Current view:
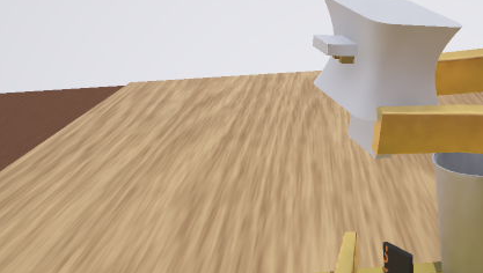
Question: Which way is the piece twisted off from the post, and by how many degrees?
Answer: Clockwise, 7°

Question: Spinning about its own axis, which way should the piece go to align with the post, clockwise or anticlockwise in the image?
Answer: It should go anticlockwise.

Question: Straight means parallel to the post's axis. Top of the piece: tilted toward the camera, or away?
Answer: Toward

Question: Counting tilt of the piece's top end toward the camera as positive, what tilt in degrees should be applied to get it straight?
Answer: -6°

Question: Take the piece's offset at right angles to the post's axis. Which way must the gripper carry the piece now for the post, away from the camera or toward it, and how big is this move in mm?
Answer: Toward the camera, 15.3 mm.

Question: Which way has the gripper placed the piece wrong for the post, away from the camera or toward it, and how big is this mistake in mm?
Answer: Away from the camera, 15.3 mm.

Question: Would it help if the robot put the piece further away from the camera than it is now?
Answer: No

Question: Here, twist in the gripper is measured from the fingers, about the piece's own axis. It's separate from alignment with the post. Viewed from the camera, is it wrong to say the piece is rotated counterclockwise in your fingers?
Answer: No

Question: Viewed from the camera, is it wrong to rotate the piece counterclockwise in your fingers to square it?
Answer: Yes

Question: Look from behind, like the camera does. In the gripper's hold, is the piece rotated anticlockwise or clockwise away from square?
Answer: It's rotated anticlockwise by 10 degrees.

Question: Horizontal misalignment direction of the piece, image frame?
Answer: left

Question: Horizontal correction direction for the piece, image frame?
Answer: right

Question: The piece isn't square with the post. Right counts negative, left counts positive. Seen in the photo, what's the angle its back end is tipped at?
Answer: -12°

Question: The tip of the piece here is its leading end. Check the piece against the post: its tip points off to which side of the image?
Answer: Left
